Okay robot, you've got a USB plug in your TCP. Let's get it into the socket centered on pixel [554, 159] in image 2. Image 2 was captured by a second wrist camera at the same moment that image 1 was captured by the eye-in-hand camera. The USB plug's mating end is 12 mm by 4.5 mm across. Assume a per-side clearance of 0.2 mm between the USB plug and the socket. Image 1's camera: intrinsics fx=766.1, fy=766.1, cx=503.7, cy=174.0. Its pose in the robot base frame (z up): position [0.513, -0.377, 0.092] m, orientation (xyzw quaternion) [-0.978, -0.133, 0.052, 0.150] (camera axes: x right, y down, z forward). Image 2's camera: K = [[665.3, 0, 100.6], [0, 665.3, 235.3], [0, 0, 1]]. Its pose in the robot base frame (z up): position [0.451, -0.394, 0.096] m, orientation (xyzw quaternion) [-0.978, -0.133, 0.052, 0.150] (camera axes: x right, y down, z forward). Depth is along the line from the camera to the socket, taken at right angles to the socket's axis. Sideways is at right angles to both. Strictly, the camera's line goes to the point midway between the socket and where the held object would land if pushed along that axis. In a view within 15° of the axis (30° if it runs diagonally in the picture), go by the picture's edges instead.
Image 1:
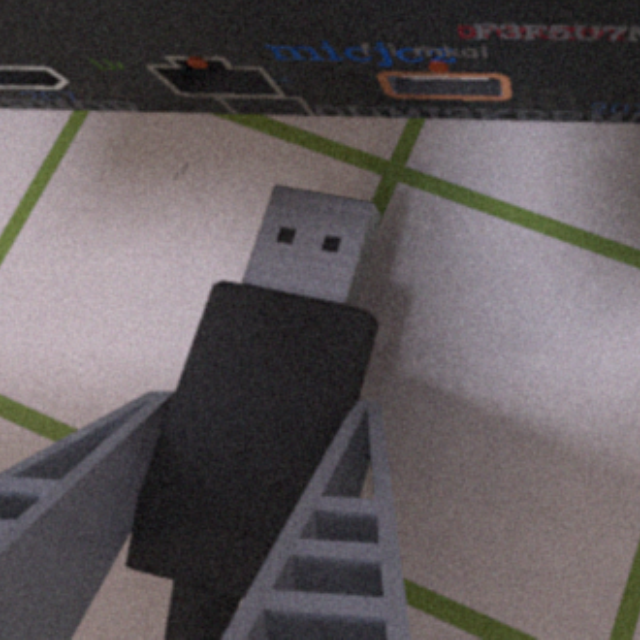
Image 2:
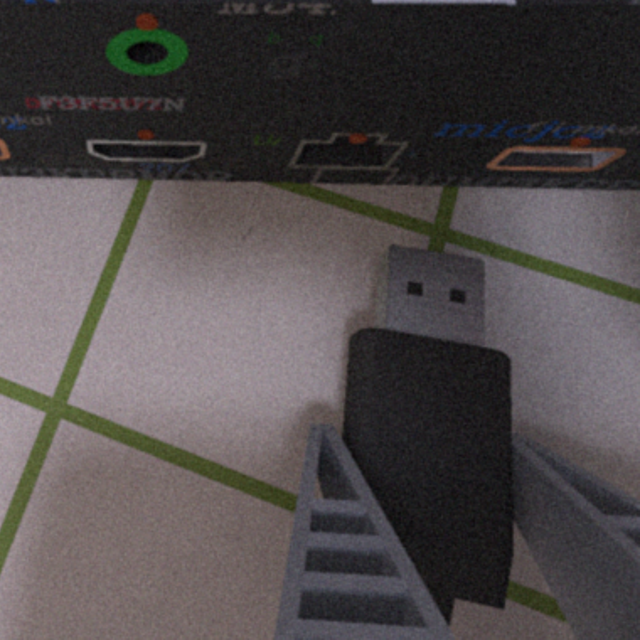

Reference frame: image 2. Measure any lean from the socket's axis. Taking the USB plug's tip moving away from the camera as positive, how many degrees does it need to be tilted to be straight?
-8°
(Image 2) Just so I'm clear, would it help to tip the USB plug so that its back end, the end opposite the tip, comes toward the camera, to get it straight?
No
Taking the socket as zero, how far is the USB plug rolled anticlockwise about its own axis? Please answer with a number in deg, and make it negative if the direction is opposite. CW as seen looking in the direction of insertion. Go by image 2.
0
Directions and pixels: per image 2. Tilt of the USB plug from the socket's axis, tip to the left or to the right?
Right
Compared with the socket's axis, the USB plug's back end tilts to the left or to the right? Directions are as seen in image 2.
Left
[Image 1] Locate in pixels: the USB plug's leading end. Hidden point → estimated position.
(328, 199)
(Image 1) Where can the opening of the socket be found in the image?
(445, 86)
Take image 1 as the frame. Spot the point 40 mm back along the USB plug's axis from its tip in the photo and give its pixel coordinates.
(211, 578)
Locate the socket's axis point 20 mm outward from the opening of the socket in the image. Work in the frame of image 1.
(431, 264)
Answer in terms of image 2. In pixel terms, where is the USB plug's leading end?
(430, 257)
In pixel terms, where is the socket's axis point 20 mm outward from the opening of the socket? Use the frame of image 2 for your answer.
(580, 313)
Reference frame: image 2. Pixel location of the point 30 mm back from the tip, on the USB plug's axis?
(423, 493)
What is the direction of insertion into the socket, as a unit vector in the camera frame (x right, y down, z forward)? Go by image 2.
[0.05, -0.95, 0.31]
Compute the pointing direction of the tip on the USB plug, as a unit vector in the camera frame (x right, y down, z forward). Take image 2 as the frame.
[0.20, -0.91, 0.36]
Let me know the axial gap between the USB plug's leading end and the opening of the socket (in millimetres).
11.5 mm
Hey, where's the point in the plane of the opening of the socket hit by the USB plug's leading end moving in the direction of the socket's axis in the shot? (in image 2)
(421, 177)
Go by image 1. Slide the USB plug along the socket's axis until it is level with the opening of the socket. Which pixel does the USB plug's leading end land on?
(340, 107)
